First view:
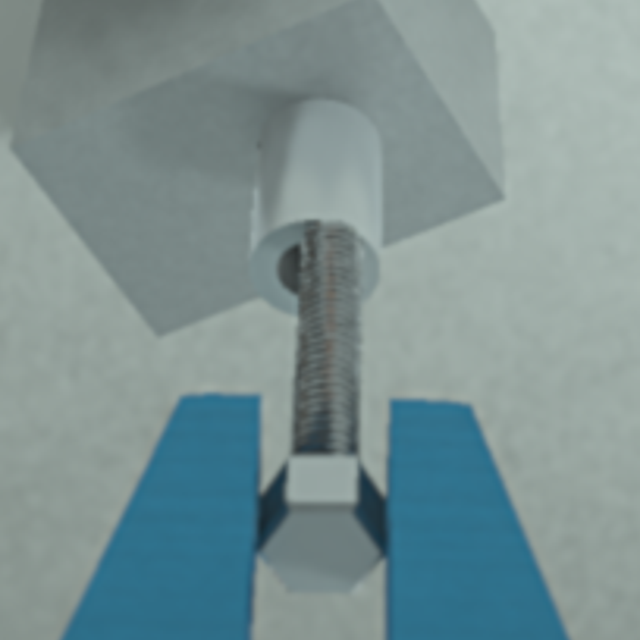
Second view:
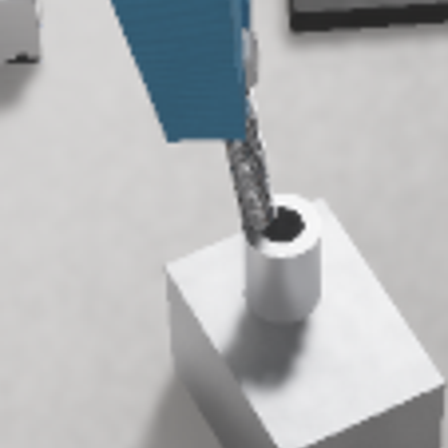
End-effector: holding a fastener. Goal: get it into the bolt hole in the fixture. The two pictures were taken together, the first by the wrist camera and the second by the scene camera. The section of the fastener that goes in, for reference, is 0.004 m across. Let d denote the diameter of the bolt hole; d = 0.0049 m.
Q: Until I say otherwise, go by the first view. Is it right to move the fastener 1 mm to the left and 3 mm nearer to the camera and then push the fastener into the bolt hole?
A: No. That move goes the wrong way. Swing the fastener's back end 6° further from the camera, pivoting on its tip. Shift the fastener 1 mm to the left and 3 mm further from the camera. Then guide it straight in.
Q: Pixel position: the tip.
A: [332, 244]
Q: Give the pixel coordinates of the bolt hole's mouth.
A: [314, 270]
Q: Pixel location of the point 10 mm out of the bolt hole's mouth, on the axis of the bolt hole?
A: [310, 380]
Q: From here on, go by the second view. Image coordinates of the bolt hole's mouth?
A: [281, 225]
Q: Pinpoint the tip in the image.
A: [258, 214]
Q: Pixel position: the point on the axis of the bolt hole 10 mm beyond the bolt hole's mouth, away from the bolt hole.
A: [280, 168]
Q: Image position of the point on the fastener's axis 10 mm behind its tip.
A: [246, 157]
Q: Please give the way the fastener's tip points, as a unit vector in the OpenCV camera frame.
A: [0.09, 0.55, 0.83]
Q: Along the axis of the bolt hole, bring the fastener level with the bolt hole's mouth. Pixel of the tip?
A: [258, 216]
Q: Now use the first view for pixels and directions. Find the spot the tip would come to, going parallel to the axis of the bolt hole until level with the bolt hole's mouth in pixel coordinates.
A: [332, 240]
